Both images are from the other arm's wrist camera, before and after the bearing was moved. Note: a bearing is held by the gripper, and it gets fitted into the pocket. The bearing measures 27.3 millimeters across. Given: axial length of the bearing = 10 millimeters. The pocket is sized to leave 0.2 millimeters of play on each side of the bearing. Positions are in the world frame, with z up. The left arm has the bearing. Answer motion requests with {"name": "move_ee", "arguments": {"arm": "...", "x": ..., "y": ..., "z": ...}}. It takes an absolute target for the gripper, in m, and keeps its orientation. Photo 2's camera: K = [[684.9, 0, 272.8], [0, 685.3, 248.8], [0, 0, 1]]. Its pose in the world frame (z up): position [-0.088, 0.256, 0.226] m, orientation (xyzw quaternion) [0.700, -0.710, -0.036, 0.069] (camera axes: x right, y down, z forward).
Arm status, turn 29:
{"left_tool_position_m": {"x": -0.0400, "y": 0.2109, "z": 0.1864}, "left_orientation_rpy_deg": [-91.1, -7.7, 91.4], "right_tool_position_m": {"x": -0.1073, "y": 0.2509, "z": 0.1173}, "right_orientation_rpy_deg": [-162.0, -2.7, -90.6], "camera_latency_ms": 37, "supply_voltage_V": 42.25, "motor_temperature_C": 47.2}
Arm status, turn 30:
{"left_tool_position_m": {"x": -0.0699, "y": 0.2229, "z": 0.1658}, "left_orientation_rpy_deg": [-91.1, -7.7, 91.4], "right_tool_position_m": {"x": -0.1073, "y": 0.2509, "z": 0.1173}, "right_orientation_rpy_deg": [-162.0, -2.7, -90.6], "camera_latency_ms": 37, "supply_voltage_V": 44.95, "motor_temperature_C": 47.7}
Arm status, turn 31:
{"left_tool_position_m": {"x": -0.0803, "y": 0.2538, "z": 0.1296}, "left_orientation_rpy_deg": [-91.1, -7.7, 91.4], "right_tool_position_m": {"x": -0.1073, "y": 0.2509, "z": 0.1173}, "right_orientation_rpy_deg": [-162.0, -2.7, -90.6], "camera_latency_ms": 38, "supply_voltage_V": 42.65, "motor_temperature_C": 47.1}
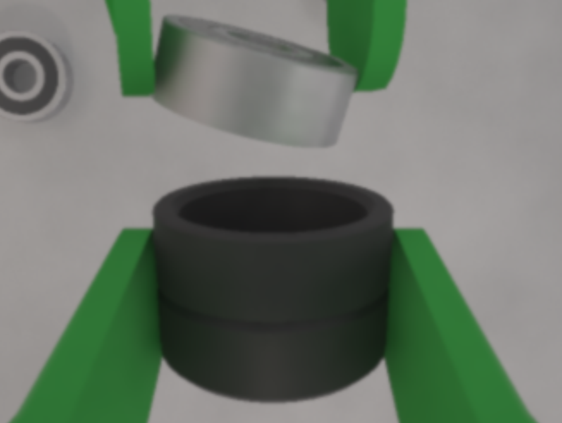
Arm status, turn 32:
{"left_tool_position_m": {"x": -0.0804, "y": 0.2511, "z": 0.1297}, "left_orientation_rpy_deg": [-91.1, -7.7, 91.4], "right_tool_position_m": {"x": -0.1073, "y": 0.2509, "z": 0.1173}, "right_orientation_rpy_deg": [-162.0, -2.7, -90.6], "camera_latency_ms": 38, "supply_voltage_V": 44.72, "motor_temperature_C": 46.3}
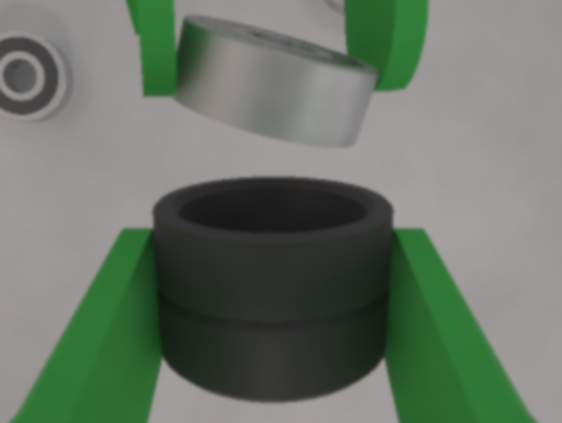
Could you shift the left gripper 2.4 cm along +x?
{"name": "move_ee", "arguments": {"arm": "left", "x": -0.0564, "y": 0.2511, "z": 0.1297}}
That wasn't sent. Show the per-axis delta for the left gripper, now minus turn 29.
{"x": -0.0404, "y": 0.0402, "z": -0.0567}
